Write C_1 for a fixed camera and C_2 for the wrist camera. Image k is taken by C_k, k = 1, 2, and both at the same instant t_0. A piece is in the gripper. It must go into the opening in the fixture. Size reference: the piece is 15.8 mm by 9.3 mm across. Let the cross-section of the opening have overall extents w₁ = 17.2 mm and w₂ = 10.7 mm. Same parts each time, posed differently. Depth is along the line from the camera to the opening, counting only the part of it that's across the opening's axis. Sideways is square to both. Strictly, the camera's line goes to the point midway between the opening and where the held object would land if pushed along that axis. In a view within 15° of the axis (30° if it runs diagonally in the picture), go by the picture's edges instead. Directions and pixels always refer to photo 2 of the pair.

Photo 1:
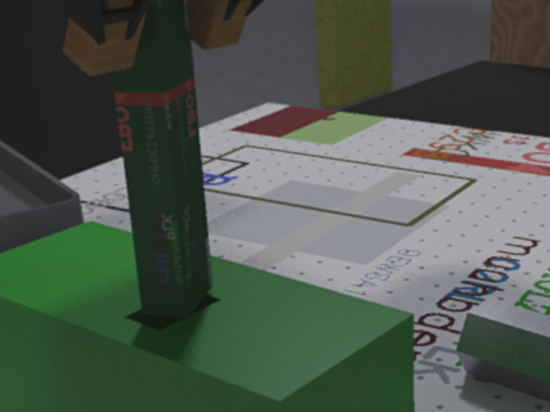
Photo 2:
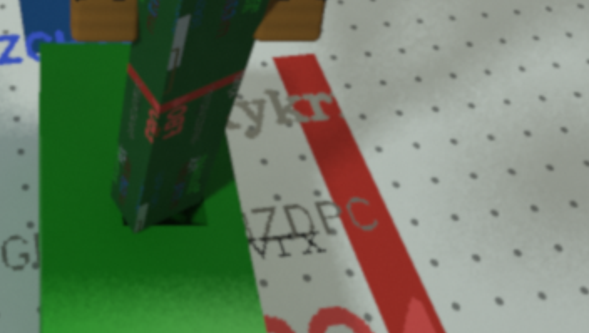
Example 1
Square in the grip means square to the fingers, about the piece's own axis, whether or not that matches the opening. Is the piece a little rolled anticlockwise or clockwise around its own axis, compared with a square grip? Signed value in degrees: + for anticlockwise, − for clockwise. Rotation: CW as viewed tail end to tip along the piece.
26
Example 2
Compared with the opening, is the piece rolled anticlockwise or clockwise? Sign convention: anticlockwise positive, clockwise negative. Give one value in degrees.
26

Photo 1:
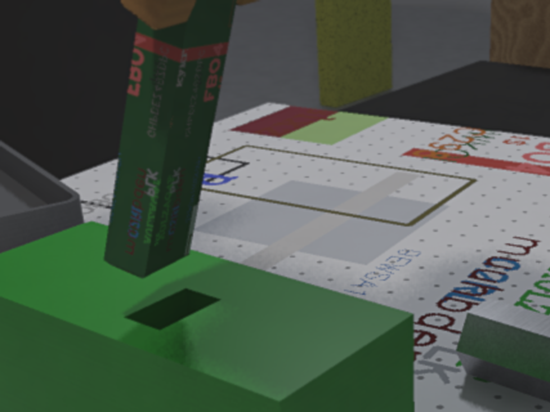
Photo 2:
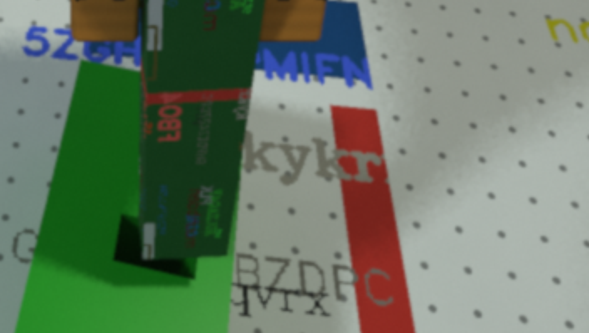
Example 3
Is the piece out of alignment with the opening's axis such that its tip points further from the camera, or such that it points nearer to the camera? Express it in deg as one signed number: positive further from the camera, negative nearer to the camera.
-11
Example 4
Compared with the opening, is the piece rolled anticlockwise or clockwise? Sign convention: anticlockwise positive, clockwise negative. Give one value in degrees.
14
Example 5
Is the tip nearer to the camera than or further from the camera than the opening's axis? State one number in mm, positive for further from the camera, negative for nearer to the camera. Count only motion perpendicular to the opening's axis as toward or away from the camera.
-1

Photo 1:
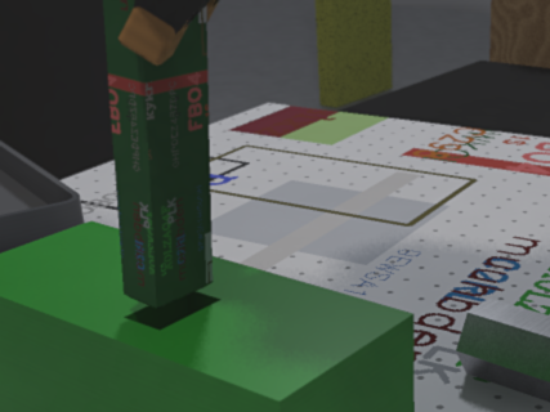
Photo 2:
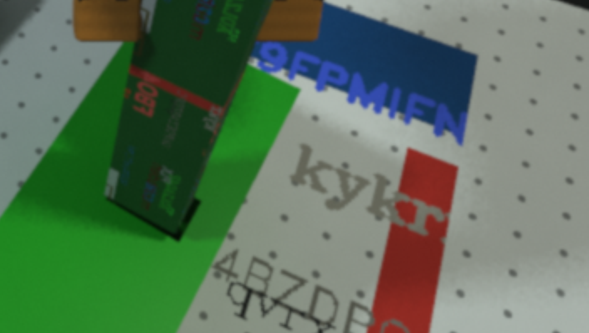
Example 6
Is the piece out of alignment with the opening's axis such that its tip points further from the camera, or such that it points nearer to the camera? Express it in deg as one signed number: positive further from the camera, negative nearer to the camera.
-5
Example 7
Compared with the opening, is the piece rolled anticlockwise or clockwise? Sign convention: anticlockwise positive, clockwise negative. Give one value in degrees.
1
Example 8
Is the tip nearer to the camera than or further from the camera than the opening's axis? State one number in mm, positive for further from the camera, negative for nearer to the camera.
-1

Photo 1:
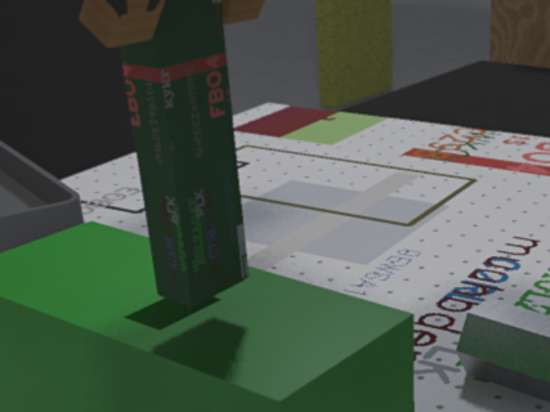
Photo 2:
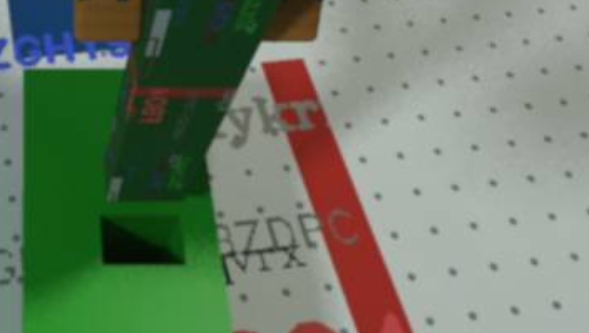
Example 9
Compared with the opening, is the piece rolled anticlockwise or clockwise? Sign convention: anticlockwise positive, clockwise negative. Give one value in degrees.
0
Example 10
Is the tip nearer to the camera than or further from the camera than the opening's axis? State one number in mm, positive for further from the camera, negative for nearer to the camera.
9
